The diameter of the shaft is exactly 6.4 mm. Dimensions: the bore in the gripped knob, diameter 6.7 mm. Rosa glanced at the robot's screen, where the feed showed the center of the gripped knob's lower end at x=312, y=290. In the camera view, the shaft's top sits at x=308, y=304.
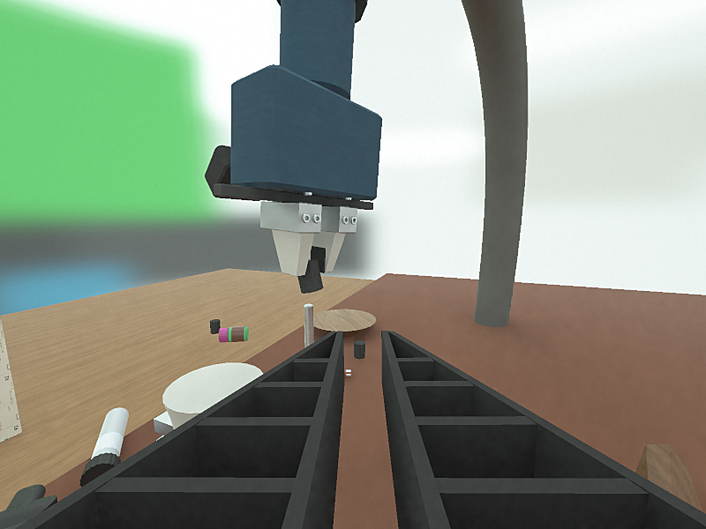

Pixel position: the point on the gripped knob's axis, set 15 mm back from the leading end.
x=307, y=269
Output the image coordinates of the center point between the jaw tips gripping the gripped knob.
x=308, y=272
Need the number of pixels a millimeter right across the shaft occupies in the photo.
1.5
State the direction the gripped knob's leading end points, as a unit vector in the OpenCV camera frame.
[0.20, 0.97, 0.11]
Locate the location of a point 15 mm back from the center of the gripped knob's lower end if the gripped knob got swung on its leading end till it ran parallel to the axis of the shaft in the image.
x=311, y=268
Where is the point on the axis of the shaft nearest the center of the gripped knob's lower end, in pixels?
x=308, y=291
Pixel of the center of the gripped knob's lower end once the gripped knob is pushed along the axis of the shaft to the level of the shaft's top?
x=312, y=303
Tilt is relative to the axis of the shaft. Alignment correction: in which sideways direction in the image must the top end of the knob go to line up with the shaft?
Right
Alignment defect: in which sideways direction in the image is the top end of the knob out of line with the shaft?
Left
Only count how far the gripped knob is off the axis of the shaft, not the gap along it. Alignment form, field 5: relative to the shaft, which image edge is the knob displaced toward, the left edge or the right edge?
Right edge
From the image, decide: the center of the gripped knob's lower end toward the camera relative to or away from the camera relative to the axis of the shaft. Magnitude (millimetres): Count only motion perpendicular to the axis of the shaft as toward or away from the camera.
Can't tell exactly from this view: somewhere between 0 mm and 11 mm away. I'd look again from closer, or from another side.
